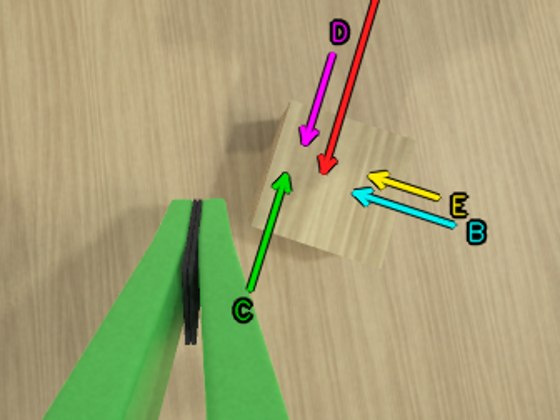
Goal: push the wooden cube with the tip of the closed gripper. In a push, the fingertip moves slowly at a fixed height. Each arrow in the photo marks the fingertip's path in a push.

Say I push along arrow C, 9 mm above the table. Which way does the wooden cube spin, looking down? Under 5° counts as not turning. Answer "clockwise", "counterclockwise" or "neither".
clockwise
